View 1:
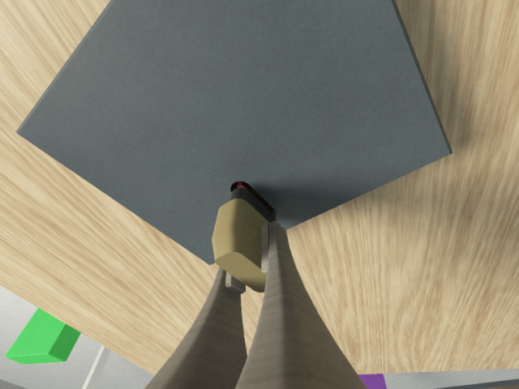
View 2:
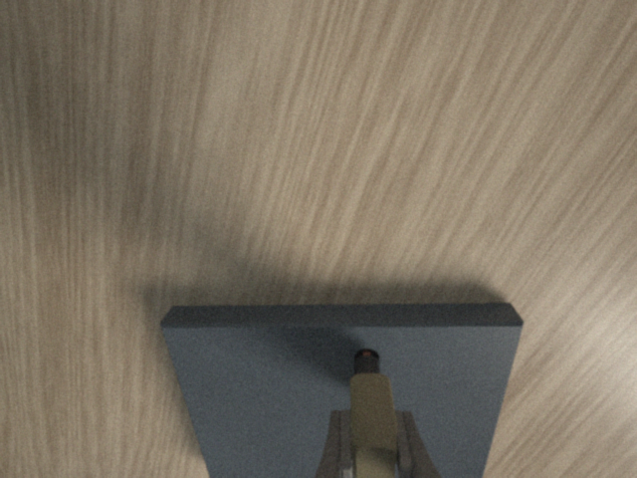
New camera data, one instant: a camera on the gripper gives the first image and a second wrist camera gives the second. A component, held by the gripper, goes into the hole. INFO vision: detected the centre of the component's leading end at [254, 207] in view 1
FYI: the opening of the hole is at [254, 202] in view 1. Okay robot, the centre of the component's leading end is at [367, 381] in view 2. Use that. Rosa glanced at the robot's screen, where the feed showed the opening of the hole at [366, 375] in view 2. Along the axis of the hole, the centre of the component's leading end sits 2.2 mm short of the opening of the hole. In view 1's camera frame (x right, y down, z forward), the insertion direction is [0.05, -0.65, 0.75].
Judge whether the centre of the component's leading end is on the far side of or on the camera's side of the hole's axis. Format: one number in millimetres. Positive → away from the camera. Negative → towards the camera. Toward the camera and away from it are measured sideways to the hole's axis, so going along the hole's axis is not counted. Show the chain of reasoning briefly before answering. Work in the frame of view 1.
View 1: leading end at [254, 207], hole at [254, 202]
View 2: leading end at [367, 381], hole at [366, 375]
Let g be the gap along the axis, d the offset away from view 1's camera, and s the offset to the right in view 1
s ≈ 0.3 mm
In view 1 it looks 1.7 mm out along the axis: 0.68 g + 0.73 d = 1.7
In view 2 it looks 1.4 mm out along the axis: 0.74 g - 0.46 d - 0.49 s = 1.4
Solving: g = 2.2 mm, d = 0.2 mm
=> 0.2
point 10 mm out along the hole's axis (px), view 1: [252, 223]
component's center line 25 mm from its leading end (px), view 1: [248, 273]
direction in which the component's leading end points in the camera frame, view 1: [0.05, -0.65, 0.75]
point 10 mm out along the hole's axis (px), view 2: [369, 406]
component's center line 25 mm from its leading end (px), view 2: [375, 474]
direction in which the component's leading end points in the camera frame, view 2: [0.05, -0.44, 0.89]
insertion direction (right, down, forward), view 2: [0.06, -0.44, 0.89]
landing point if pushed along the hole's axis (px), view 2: [366, 374]
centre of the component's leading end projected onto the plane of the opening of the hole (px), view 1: [255, 202]
